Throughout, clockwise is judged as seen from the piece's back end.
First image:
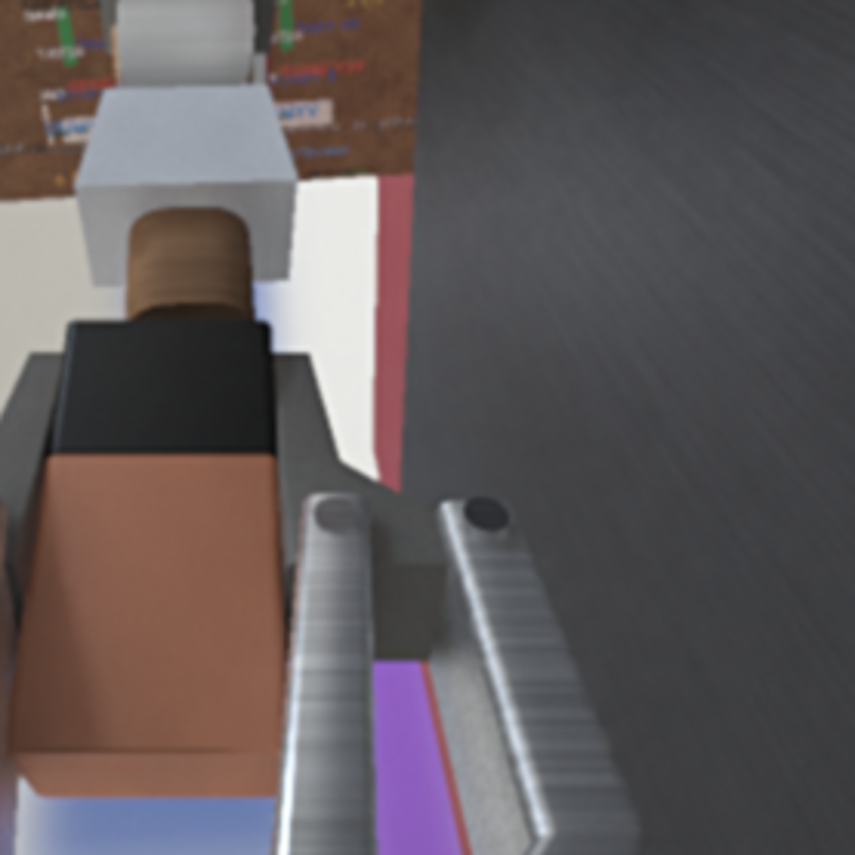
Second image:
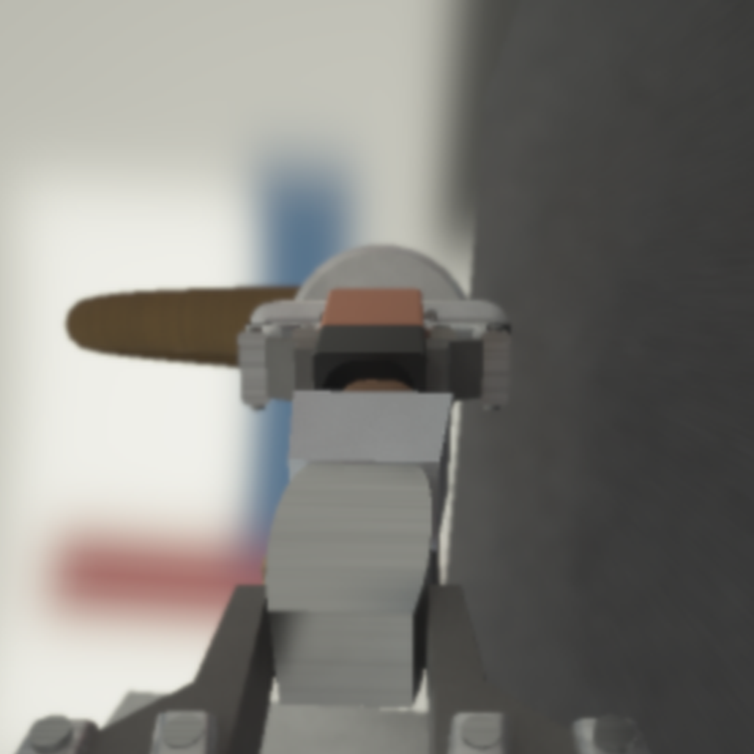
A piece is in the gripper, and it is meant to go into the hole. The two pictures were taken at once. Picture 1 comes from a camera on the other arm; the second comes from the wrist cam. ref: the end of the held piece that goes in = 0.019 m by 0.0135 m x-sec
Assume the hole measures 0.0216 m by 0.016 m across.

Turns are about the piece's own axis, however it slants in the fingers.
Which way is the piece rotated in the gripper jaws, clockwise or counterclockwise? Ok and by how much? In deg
0 degrees

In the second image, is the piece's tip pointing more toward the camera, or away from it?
Away

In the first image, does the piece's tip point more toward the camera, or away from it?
Toward
